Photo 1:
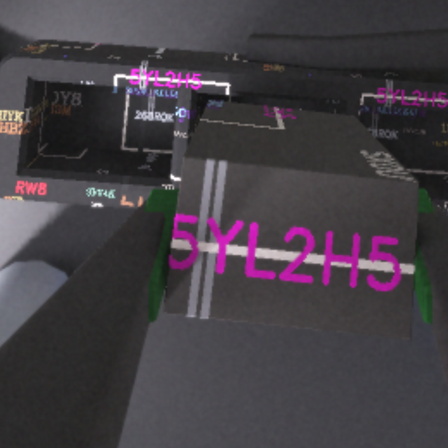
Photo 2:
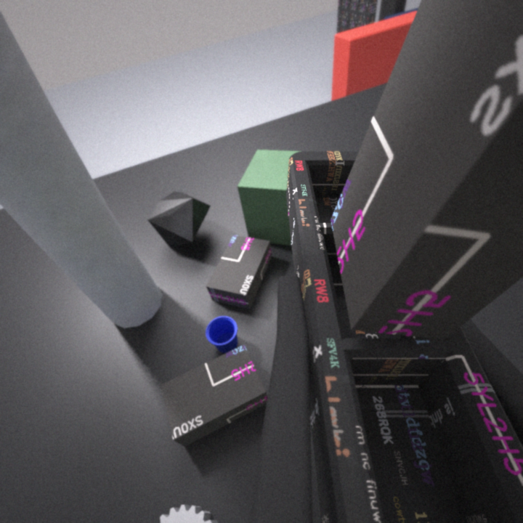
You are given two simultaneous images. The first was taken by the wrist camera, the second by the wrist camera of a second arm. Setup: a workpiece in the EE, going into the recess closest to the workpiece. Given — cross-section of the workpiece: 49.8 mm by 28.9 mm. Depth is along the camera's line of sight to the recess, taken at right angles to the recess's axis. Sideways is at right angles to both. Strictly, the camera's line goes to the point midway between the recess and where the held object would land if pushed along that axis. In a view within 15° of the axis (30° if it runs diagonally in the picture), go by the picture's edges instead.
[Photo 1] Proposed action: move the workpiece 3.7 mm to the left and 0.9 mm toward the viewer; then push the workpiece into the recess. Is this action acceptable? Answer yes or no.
No. Tilt the workpiece's tail end 8° away from the viewer, pivoting on its tip. Turn it 2° anticlockwise, as seen from its tail end. Then make that move, and guide it straight in.

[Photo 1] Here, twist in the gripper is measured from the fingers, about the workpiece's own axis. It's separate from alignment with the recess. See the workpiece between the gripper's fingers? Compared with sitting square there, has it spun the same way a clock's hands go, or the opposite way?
It has spun the same way as a clock's hands, by 6°.

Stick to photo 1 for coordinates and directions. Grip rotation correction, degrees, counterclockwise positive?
+6°
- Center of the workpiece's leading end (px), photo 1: (276,153)
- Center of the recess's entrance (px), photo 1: (265,143)
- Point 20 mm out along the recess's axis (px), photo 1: (265,166)
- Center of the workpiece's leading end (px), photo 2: (378,271)
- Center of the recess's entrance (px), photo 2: (372,274)
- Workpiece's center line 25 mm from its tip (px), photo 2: (416,217)
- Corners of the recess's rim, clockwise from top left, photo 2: (323,230), (392,230), (439,335), (346,335)
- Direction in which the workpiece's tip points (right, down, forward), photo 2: [-0.14, 0.65, 0.74]
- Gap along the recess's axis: 6.3 mm
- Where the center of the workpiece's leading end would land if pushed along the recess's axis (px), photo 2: (373,282)
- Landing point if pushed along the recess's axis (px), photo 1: (276,146)
